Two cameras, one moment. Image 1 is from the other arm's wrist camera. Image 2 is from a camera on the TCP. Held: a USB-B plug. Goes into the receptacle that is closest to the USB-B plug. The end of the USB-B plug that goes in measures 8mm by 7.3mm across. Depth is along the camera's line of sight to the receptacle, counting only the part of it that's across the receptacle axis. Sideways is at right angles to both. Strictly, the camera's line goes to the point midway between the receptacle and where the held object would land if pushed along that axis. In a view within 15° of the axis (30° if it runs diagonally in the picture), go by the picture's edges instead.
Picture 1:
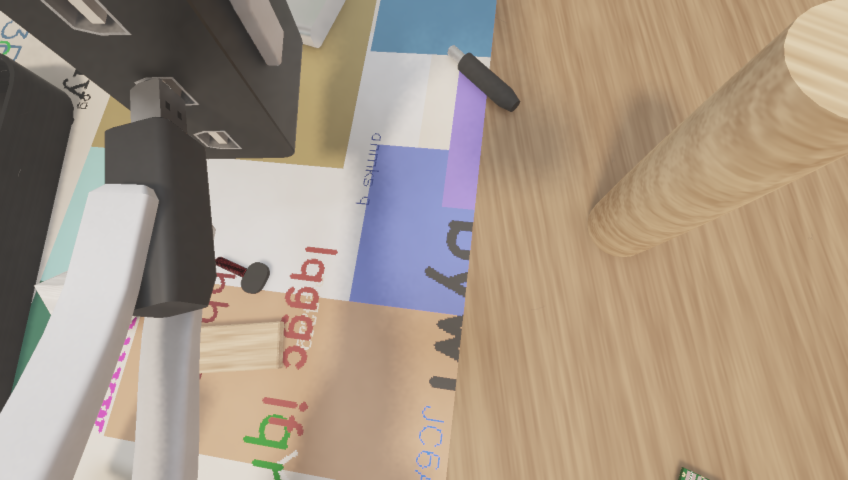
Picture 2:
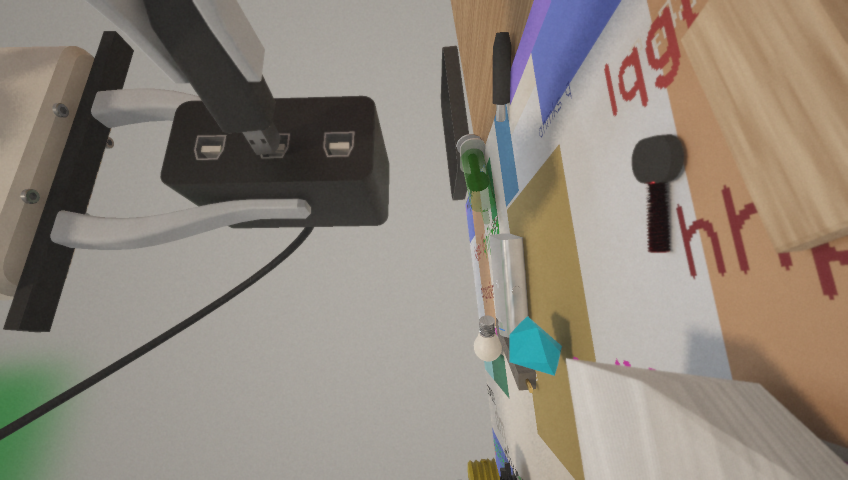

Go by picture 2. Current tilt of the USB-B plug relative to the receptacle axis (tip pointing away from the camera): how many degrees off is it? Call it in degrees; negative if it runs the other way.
-11
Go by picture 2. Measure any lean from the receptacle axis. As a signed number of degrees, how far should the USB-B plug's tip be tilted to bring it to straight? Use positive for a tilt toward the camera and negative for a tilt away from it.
-11°
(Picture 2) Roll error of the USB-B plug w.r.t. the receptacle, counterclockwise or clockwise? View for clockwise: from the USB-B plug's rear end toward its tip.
counterclockwise
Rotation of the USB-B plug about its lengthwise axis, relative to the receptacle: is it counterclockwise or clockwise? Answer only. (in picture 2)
counterclockwise
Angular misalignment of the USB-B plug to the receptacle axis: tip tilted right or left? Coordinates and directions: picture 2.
left
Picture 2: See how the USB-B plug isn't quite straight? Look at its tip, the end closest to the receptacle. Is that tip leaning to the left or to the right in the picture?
Left
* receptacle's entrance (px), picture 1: [166, 92]
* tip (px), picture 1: [156, 93]
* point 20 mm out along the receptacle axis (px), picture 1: [151, 174]
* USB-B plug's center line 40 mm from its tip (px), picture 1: [165, 266]
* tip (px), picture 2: [267, 146]
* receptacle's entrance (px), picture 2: [273, 145]
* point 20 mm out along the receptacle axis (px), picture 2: [243, 105]
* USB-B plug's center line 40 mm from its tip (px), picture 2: [195, 21]
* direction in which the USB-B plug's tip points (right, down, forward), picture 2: [0.06, 0.51, 0.86]
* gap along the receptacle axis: 1.3 mm
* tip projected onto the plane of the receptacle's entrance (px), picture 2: [269, 148]
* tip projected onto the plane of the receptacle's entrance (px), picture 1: [157, 88]
